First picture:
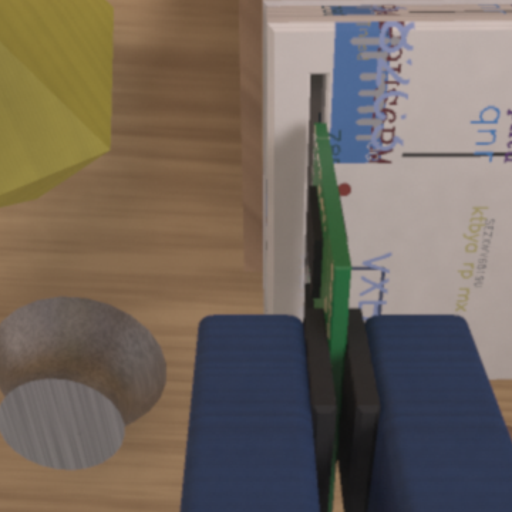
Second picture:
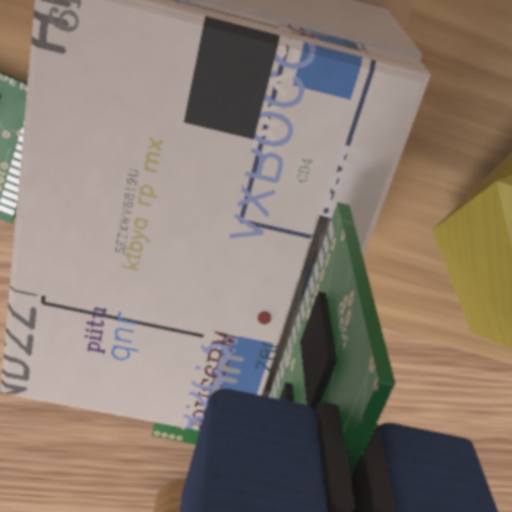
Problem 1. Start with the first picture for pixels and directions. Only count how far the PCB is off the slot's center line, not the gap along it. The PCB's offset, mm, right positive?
-0.7 mm
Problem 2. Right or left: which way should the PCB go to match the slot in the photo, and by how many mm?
Right, 0.7 mm
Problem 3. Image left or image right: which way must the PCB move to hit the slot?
Image right
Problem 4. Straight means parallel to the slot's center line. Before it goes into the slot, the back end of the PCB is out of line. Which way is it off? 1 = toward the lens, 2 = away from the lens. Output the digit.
1
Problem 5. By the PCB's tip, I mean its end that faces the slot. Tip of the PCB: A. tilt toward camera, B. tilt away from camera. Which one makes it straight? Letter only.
A
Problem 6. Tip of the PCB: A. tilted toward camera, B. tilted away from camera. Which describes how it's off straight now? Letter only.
B
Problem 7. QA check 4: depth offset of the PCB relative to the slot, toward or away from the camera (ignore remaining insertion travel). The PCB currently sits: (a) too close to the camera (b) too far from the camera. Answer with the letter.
b
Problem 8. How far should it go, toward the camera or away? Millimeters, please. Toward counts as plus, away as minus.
+4.7 mm
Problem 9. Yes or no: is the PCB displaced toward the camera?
No
